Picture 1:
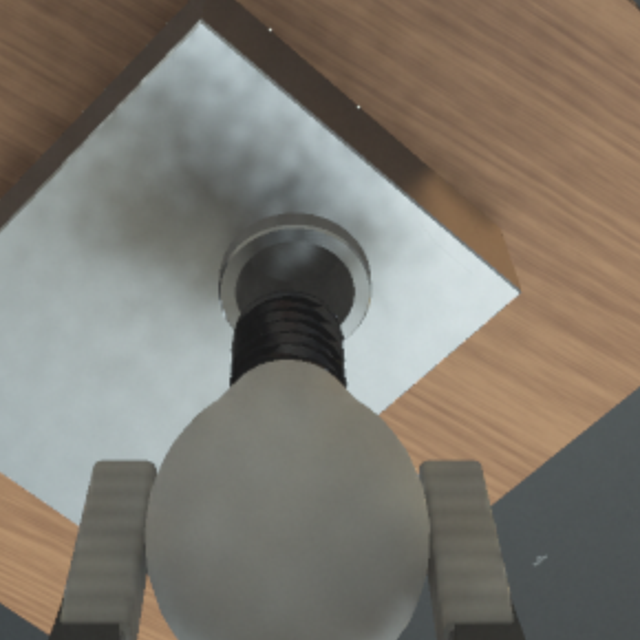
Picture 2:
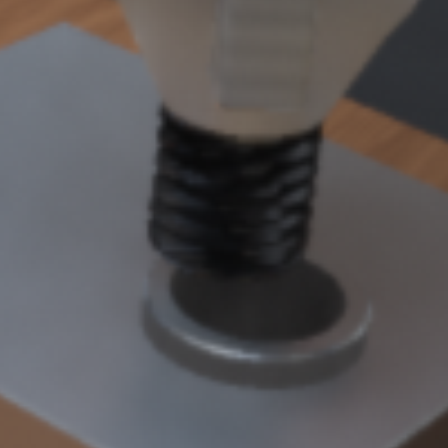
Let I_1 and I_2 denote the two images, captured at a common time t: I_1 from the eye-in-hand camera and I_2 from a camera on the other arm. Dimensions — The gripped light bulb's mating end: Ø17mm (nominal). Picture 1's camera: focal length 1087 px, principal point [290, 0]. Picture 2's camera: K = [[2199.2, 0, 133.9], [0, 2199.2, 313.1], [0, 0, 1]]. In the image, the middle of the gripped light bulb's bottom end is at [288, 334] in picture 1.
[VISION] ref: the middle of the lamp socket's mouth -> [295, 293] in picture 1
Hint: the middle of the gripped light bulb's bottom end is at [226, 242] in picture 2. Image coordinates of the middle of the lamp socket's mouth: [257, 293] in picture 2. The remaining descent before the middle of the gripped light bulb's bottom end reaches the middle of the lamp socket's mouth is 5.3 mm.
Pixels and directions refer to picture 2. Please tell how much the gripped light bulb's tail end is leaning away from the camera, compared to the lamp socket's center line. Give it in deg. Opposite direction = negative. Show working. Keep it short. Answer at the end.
If it were straight, the gripped light bulb would be seen about 59° from end-on
It's seen about 59° from end-on
Its tail end leans 59 - 59 = 0°
So: 0
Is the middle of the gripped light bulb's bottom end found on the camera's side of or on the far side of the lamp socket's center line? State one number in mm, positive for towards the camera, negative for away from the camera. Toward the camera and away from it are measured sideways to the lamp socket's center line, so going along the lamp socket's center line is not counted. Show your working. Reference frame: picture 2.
Picture 2: leading end at [226, 242], lamp socket at [257, 293]
Picture 1: leading end at [288, 334], lamp socket at [295, 293]
Let g be the gap along the axis, d the offset away from picture 2's camera, and s the offset to the right in picture 2
s ≈ -3.8 mm
In picture 2 it looks 4.7 mm out along the axis: 0.85 g + 0.53 d + 0.01 s = 4.7
In picture 1 it looks -1.1 mm across the axis (right is positive): -0.99 d + 0.16 s = -1.1
Solving: g = 5.3 mm, d = 0.5 mm
So: -0.5
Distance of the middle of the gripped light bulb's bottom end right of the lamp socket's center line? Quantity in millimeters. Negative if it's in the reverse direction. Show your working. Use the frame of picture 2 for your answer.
Leading end at [226, 242], lamp socket at [257, 293]
Gap along the axis ≈ 5.3 mm
Pushed straight in, it lands at [221, 286]
Its miss has a component of 36.6 px left
Scale that way ≈ 9.62 px/mm
Offset = 36.6 / 9.62 = 3.8 mm
So: -3.8
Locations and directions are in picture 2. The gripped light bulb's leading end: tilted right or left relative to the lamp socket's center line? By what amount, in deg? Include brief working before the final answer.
Leading end at [226, 242]
10 mm back along its center line: [237, 157]
If it were straight, that would be at [237, 157]
The difference has a component of 0.0 px right
At about 9.96 px/mm, that's 0.0 / 9.96 = 0.0 mm
Its tail end leans asin(0.0 / 10) = 0° that way
So: 0 deg
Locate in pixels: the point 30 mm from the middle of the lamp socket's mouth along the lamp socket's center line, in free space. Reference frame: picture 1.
[295, 429]
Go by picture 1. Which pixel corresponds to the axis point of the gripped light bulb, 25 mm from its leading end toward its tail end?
[287, 454]
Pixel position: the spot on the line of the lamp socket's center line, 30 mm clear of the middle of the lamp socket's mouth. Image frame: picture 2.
[291, 31]
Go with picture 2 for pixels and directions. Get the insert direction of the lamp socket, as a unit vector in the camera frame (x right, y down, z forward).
[-0.08, 0.84, 0.54]
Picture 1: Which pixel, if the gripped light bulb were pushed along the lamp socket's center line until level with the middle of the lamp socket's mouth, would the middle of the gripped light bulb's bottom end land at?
[288, 313]
